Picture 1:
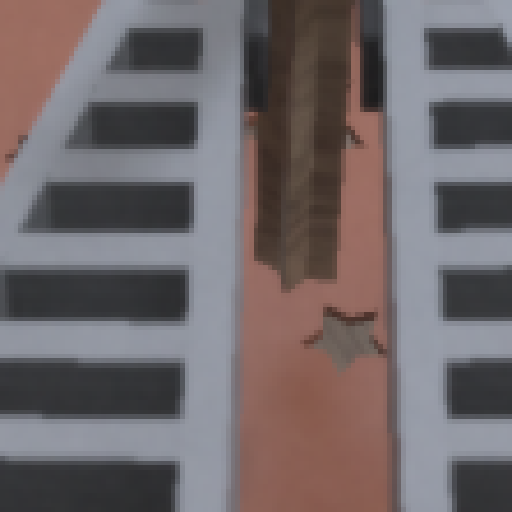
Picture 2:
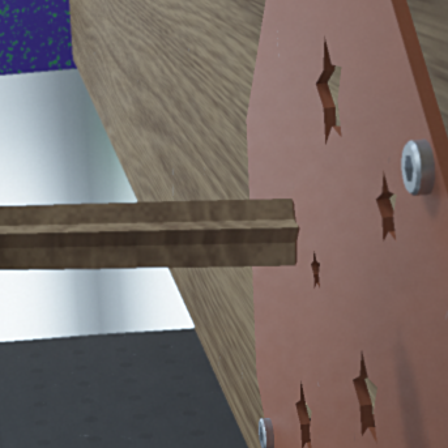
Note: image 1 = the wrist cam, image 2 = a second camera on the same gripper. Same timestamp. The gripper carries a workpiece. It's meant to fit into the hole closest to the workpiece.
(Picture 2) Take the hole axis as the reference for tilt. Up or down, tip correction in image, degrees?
Up 3.3°
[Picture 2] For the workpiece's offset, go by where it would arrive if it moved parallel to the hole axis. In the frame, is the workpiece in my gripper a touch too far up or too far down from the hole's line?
down
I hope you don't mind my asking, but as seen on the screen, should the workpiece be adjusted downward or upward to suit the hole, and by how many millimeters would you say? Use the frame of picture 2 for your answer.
Upward, 2.1 mm
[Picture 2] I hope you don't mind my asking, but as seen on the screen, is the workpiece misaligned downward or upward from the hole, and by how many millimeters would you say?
Downward, 2.1 mm
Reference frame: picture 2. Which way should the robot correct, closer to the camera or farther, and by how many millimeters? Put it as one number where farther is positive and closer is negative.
-4.7 mm
